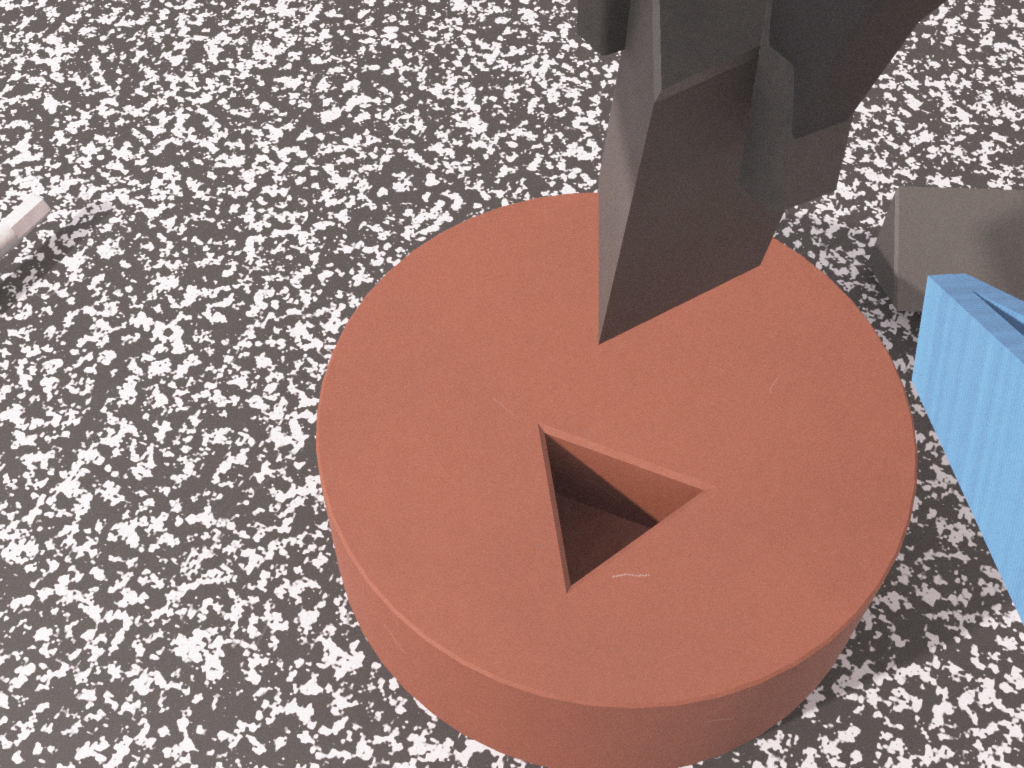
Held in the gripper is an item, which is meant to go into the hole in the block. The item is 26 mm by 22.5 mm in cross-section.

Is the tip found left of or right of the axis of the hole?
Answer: right

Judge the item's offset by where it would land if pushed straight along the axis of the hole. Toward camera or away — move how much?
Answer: 9.8 mm toward the camera.

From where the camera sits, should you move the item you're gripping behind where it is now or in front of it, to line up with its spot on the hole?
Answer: In front

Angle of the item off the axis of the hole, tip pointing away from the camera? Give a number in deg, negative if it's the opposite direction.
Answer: 10.8

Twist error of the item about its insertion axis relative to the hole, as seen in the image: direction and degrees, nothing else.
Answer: clockwise 8.9°

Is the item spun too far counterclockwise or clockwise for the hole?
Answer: Clockwise

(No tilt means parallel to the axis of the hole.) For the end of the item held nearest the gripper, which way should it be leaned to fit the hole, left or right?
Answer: left

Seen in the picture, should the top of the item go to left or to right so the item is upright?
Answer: left
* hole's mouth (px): [606, 498]
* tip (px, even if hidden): [651, 263]
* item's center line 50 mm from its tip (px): [714, 41]
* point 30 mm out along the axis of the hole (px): [622, 402]

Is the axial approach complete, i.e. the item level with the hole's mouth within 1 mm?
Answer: no
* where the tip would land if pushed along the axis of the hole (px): [620, 449]
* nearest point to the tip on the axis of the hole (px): [636, 318]
